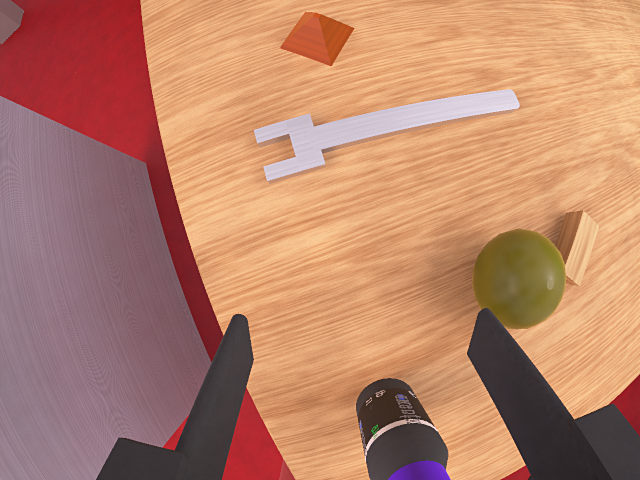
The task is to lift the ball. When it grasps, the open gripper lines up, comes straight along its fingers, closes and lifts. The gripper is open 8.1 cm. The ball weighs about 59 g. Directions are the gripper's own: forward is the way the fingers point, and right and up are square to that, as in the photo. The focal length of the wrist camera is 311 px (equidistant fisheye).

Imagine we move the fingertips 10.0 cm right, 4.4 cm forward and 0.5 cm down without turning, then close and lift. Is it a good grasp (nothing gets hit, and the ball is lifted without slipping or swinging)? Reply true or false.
true

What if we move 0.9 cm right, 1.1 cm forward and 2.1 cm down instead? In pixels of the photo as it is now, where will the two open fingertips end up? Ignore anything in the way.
(284, 363) and (469, 354)

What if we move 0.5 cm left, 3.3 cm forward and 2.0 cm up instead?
(250, 252) and (438, 251)
